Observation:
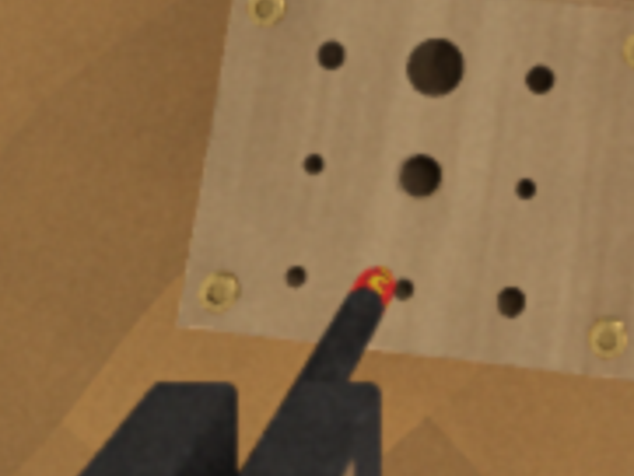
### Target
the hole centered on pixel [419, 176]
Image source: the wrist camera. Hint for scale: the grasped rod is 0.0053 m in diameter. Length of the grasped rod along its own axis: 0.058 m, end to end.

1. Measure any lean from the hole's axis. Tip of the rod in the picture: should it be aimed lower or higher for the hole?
lower

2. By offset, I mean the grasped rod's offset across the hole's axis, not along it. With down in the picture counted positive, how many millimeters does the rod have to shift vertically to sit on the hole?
-11 mm

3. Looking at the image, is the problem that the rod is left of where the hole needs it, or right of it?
It's left of it.

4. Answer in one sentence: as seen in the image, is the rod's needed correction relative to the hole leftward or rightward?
Its needed correction is rightward.
